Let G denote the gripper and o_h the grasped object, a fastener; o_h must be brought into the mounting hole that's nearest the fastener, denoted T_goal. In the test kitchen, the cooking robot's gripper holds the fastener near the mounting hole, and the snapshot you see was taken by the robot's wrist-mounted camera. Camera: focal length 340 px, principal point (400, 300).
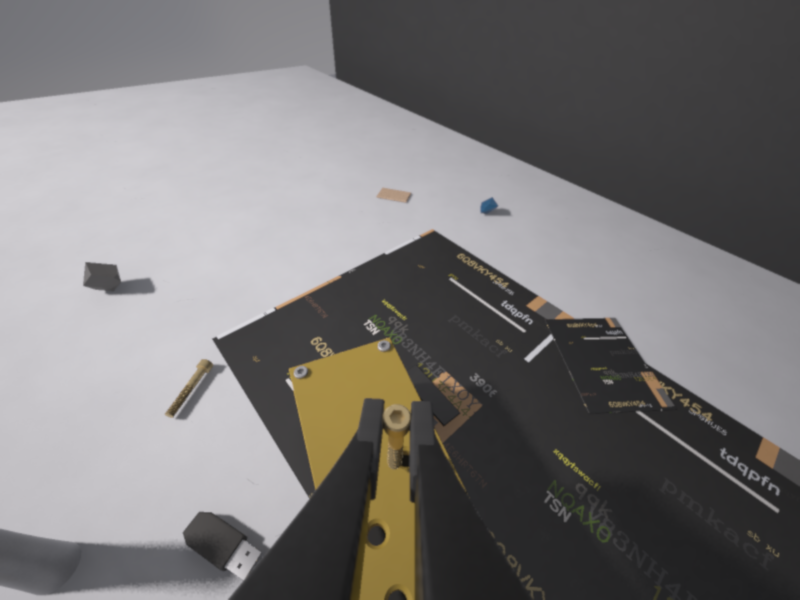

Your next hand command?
Shift the fastener 4.5 mm right and 4.3 mm farther from the camera. Then push it straight in.
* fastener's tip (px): (394, 462)
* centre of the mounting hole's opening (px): (405, 457)
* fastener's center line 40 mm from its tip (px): (397, 418)
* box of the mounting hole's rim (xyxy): [397, 449, 414, 466]
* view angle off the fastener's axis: 19°
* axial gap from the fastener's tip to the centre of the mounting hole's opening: 5.8 mm
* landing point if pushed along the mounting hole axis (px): (394, 467)
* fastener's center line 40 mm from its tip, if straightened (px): (397, 418)
